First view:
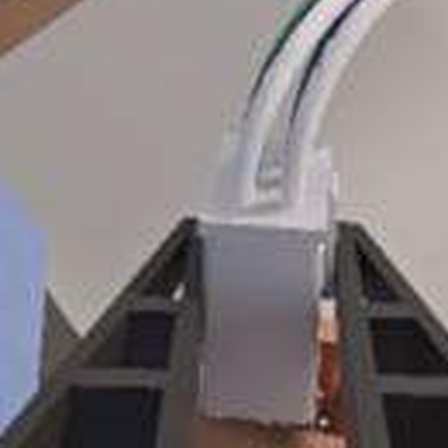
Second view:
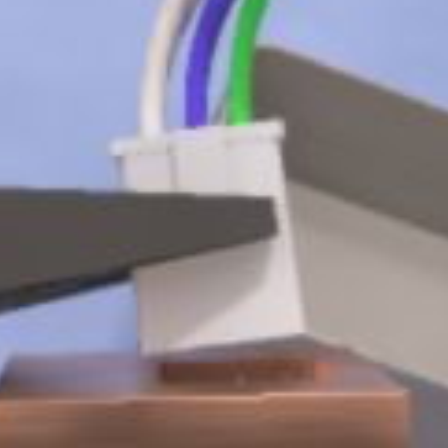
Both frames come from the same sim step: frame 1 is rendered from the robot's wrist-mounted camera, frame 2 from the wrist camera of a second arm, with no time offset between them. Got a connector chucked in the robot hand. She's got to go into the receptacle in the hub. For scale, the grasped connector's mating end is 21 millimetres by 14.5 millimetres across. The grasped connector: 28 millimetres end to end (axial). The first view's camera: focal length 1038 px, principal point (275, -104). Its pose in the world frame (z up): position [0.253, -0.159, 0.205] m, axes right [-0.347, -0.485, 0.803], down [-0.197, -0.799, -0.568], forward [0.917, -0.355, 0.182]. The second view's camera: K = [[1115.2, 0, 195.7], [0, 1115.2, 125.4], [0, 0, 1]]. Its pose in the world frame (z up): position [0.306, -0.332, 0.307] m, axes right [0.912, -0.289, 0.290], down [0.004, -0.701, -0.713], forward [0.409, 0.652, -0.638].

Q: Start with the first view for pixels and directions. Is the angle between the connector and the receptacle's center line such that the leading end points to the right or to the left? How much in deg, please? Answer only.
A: Right, 9°
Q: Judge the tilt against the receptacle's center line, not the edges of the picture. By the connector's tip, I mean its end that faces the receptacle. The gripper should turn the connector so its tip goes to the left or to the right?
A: So the tip goes to the left.
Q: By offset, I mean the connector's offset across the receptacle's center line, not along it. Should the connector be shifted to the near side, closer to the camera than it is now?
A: No
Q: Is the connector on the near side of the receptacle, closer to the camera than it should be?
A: Yes
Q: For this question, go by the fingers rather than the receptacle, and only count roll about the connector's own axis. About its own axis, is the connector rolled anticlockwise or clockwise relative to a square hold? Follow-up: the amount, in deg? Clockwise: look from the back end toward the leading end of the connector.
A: Clockwise, 5°
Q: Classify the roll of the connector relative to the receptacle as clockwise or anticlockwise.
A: Clockwise
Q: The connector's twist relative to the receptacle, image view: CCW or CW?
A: CW
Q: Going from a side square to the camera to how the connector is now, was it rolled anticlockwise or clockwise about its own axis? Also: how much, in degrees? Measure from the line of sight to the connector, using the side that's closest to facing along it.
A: Clockwise, 4°
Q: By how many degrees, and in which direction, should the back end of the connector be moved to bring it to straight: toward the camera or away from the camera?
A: 7°, away from the camera
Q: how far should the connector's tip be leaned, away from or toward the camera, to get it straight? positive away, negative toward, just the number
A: -7°
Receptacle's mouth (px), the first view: (300, 379)
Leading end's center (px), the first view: (263, 365)
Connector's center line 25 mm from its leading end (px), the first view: (269, 197)
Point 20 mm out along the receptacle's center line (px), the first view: (331, 244)
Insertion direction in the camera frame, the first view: [-0.20, 0.97, 0.13]
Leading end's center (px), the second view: (223, 345)
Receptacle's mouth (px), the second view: (242, 370)
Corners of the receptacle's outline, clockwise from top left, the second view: (154, 362), (315, 358), (338, 379), (158, 384)
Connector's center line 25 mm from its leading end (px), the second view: (199, 159)
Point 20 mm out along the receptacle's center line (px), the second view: (240, 212)
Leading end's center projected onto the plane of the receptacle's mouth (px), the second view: (223, 363)
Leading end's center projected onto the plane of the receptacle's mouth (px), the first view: (260, 380)
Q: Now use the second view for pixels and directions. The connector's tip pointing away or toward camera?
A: toward
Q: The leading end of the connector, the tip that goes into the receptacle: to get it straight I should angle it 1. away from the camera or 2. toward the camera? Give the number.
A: 1
